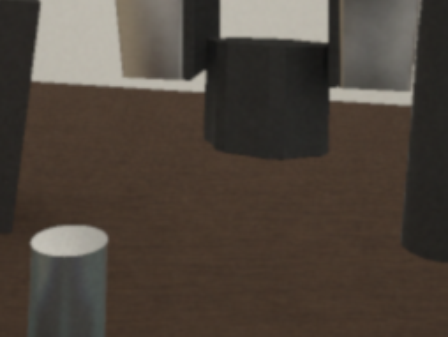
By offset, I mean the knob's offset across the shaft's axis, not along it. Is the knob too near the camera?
No

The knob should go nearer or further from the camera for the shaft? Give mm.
Nearer, 19.8 mm.

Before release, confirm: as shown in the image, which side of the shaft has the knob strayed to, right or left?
Right
